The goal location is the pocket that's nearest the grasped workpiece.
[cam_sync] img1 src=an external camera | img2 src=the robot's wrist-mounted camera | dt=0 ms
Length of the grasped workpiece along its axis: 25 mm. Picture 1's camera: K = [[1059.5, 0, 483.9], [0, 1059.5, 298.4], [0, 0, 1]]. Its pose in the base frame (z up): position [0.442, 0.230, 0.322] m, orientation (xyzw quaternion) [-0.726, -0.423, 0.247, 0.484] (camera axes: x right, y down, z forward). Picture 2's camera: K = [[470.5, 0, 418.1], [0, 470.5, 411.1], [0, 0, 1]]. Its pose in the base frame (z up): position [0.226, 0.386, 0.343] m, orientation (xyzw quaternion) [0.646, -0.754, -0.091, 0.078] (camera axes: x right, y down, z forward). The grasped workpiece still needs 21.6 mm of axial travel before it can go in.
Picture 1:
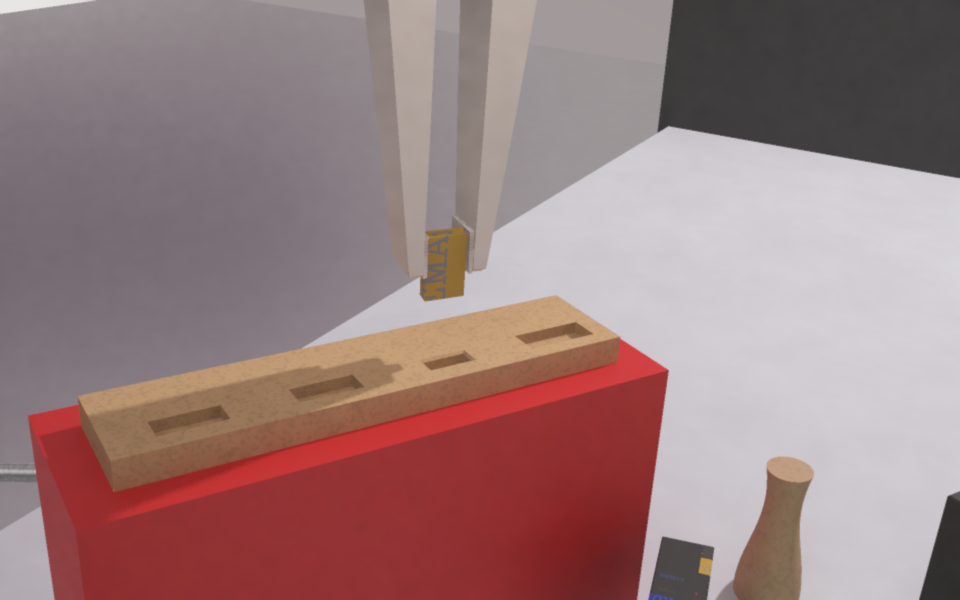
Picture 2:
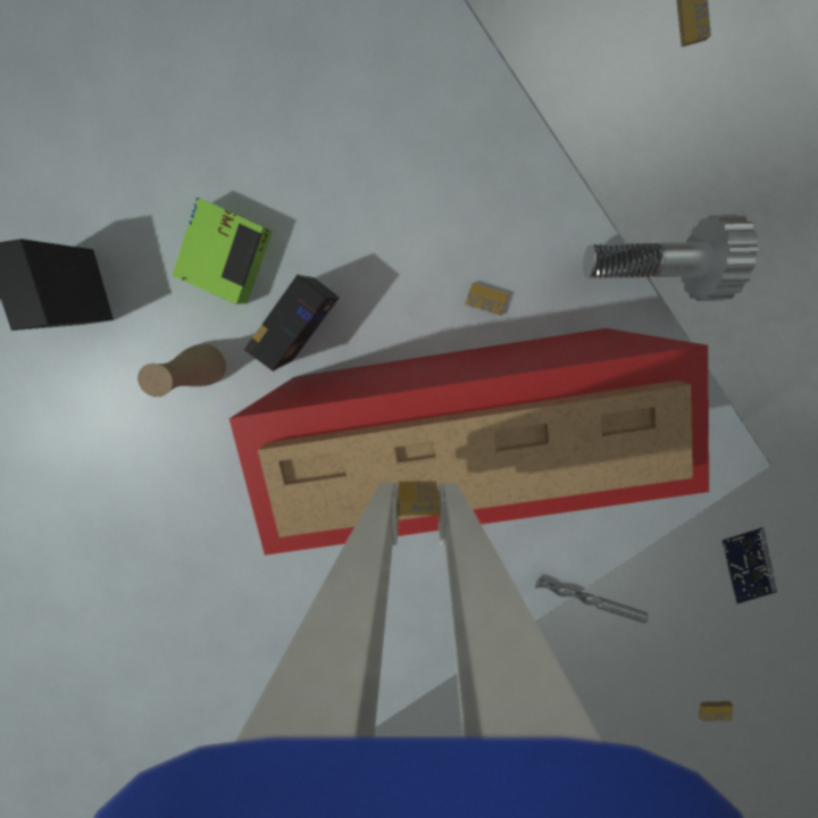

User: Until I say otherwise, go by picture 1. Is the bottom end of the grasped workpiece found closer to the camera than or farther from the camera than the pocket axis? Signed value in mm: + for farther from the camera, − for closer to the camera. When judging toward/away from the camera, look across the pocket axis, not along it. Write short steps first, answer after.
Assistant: Picture 1: tip at (441, 296), pocket at (447, 359)
Picture 2: tip at (417, 486), pocket at (416, 453)
Let g be the gap along the axis, d the offset away from picture 1's camera, and s the offset to the right in picture 1
s ≈ -2.9 mm
In picture 1 it looks 21.8 mm out along the axis: 0.89 g + 0.46 d = 21.8
In picture 2 it looks 12.9 mm out along the axis: 0.32 g + 0.89 d - 0.33 s = 12.9
Solving: g = 21.6 mm, d = 5.7 mm
Answer: 5.7

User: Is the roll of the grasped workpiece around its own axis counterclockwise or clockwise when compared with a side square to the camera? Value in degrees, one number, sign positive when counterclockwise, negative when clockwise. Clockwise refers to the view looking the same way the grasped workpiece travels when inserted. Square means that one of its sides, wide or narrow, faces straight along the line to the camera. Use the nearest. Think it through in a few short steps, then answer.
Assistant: Across its tip, its midline runs from (421, 299) to (461, 293)
Square to the camera, that would run from (420, 295) to (462, 297)
So it's rolled about 22° counterclockwise
Answer: 22

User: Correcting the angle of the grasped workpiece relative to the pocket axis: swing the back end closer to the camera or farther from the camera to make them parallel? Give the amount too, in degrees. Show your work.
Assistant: If it were straight, the grasped workpiece would be seen about 66° from end-on
It's seen about 60° from end-on
Its back end leans 66 - 60 = 6° closer to the camera, so its tip points farther from the camera
Answer: Farther, 6°

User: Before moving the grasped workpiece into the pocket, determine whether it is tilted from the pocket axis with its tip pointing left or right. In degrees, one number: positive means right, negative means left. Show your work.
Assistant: Tip at (441, 296)
20 mm back along its center line: (444, 244)
If it were straight, that would be at (443, 241)
The difference has a component of 0.6 px right
At about 2.99 px/mm, that's 0.6 / 2.99 = 0.2 mm
Its back end leans asin(0.2 / 20) = 1° that way, so its tip points left
Answer: -1

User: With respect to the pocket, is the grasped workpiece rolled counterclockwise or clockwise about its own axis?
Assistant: Clockwise

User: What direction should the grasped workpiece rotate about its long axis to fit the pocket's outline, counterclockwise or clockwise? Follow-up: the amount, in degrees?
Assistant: Counterclockwise, 9°
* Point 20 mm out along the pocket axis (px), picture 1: (449, 307)
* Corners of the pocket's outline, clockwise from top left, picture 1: (422, 360), (462, 351), (472, 359), (431, 368)
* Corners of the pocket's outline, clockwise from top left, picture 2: (396, 448), (433, 443), (436, 457), (398, 463)
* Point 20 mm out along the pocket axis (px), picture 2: (415, 469)
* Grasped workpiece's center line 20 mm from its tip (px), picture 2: (418, 504)
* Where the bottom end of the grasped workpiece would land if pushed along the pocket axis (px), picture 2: (417, 467)
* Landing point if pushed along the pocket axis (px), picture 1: (439, 352)
